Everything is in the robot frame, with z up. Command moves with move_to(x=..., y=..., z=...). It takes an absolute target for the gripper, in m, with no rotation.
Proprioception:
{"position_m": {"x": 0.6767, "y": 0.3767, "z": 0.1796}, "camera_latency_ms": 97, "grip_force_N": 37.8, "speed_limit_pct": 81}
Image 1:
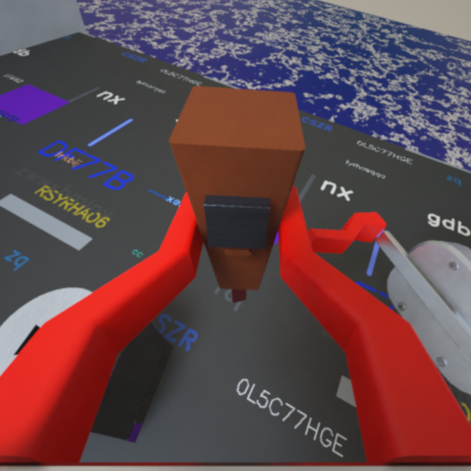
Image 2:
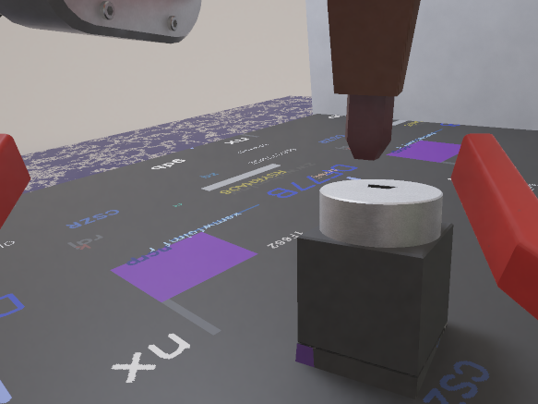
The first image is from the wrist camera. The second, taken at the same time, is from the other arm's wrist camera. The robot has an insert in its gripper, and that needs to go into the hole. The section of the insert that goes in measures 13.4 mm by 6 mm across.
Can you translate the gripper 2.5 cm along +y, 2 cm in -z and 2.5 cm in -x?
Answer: move_to(x=0.6517, y=0.4017, z=0.1596)
